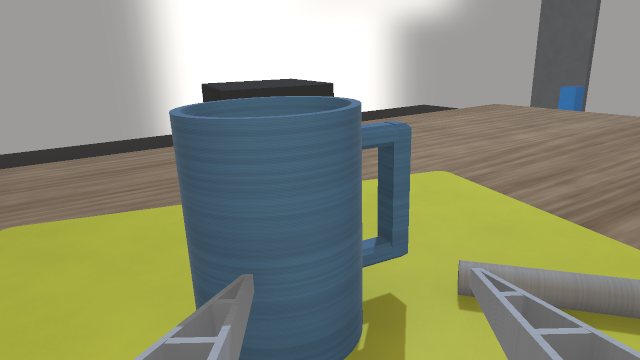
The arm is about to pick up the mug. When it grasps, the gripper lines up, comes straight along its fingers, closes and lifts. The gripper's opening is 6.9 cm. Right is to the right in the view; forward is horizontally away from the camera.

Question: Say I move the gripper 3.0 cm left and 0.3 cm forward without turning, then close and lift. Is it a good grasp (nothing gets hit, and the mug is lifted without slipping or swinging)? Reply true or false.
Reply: false
